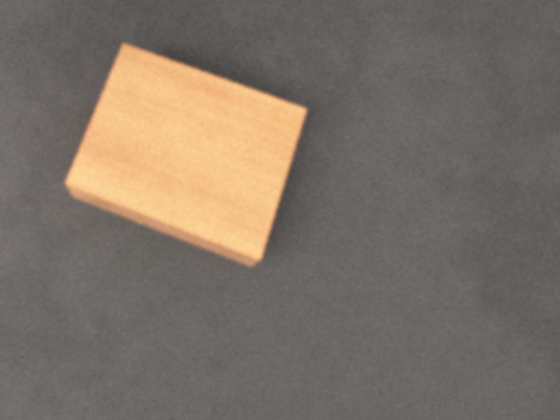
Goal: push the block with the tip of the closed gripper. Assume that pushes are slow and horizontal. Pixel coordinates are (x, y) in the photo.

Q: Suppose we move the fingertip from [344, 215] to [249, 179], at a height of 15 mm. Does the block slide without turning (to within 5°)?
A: Yes.
